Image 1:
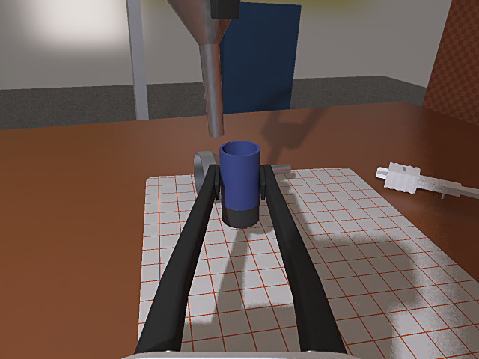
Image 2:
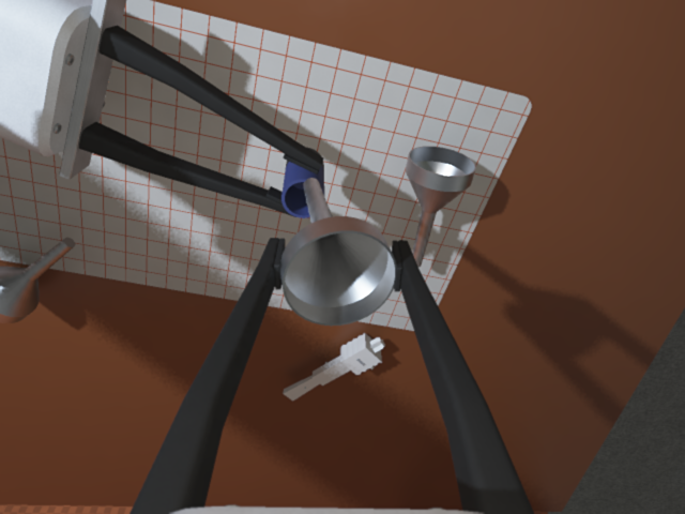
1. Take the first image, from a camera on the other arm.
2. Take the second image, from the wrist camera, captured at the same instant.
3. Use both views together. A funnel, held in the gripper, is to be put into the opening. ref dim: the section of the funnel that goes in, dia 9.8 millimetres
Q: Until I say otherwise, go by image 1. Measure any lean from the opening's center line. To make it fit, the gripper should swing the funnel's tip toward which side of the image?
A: Left
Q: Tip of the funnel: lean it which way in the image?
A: Left
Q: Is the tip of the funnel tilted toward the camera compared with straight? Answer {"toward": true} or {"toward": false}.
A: {"toward": true}
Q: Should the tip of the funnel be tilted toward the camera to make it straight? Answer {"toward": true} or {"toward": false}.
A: {"toward": false}
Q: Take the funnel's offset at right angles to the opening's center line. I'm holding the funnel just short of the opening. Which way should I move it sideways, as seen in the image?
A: Right.
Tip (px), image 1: (216,135)
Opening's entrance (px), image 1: (239,148)
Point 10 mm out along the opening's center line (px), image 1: (239,130)
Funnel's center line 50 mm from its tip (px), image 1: (207,30)
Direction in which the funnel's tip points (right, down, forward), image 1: [0.06, 0.94, 0.33]
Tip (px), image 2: (311,185)
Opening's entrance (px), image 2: (303,199)
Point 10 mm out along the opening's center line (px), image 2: (302,208)
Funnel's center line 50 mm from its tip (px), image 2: (327,239)
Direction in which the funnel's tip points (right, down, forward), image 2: [-0.18, -0.54, 0.82]
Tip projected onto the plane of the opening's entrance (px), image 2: (311,178)
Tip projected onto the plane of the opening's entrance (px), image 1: (217,148)
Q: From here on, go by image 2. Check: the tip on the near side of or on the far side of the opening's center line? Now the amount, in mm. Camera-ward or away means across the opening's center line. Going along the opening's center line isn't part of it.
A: Near side, 11.3 mm
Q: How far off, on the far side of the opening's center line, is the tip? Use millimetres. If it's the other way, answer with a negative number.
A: -11.3
